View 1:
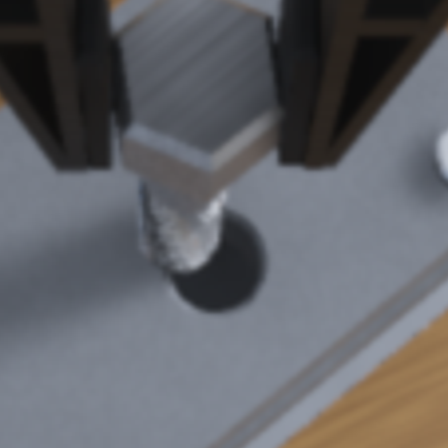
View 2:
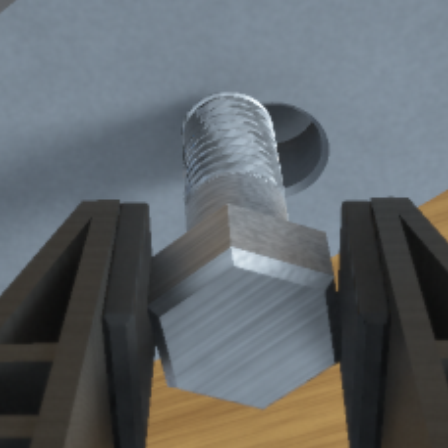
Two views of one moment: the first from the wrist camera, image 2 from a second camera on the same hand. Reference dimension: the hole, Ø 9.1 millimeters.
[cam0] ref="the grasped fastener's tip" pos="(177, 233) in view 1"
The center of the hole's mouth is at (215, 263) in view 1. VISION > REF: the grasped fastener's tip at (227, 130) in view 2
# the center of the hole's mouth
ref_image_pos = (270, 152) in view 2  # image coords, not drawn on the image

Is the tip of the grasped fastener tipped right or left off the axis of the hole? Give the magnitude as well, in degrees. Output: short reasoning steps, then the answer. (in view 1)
Tip at (177, 233)
20 mm back along its center line: (191, 127)
If it were straight, that would be at (177, 149)
The difference has a component of 12.7 px right
At about 12.37 px/mm, that's 12.7 / 12.37 = 1.0 mm
Its rear end leans asin(1.0 / 20) = 3° that way, so its tip points left
Answer: left, 3°

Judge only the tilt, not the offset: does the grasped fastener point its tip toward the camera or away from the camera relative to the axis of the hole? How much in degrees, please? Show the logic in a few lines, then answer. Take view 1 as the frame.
Tip at (177, 233)
20 mm back along its center line: (191, 127)
If it were straight, that would be at (177, 149)
The difference has a component of 23.5 px away from the camera
At about 13.12 px/mm, that's 23.5 / 13.12 = 1.8 mm
Its rear end leans asin(1.8 / 20) = 5° that way, so its tip points toward the camera
Answer: toward, 5°

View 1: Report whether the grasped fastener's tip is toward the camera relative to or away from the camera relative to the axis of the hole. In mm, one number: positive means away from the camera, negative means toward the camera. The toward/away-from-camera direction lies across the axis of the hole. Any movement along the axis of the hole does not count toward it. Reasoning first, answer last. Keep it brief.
View 1: tip at (177, 233), hole at (215, 263)
View 2: tip at (227, 130), hole at (270, 152)
Let g be the gap along the axis, d the offset away from view 1's camera, and s the offset to the right in view 1
s ≈ -3.8 mm
In view 1 it looks 2.3 mm out along the axis: 0.29 g + 0.96 d + 0.05 s = 2.3
In view 2 it looks -2.0 mm out along the axis: 0.58 g - 0.81 d + 0.08 s = -2.0
Solving: g = 0.5 mm, d = 2.4 mm
Answer: +2.4

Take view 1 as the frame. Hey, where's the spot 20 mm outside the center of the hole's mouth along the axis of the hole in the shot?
(222, 185)

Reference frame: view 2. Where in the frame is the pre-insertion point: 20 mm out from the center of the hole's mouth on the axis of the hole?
(275, 308)

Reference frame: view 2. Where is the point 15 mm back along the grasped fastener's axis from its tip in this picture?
(237, 229)

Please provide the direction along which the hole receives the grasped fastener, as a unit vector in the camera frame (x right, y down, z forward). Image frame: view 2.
[0.00, -0.71, 0.71]

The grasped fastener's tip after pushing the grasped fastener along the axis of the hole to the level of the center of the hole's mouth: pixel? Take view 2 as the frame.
(227, 127)

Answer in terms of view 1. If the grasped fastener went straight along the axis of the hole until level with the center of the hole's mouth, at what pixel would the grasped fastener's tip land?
(177, 234)

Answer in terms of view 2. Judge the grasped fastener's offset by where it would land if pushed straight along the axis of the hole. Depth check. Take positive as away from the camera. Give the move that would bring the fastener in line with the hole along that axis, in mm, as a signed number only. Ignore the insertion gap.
+2.7
